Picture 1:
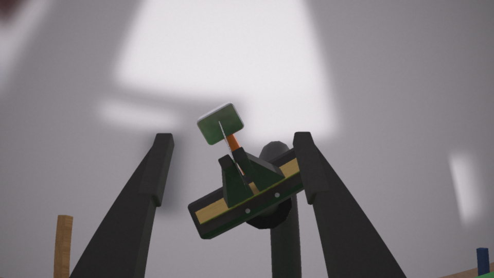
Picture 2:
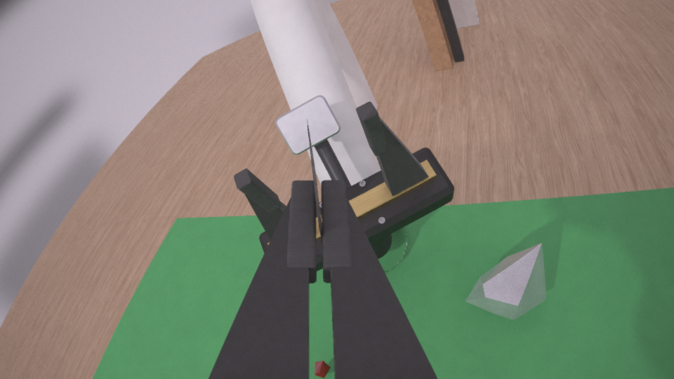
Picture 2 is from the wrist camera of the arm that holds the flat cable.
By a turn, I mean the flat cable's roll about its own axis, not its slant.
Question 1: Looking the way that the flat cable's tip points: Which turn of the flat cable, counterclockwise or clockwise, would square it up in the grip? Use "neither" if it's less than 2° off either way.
clockwise
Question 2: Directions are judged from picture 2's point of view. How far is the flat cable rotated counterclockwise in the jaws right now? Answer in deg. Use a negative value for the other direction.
6
